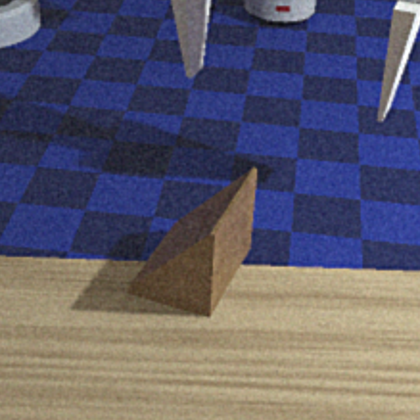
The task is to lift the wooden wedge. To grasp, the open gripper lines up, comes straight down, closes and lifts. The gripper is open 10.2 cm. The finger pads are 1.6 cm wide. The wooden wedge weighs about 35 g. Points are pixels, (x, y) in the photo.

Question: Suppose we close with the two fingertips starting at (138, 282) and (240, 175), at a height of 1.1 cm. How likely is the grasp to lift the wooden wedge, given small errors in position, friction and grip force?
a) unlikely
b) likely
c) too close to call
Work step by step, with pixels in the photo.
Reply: Way in: clear.
The fingers overlap it by 1.6 cm from their tips.
Width at the pads: 5.5 cm
Once gripped, the pads press on it about 5° from head-on.
Weight: about 35 g
Center of mass: (203, 246), 1.4 cm horizontally from the middle of where it's gripped
The pads can hold that.
Answer: b
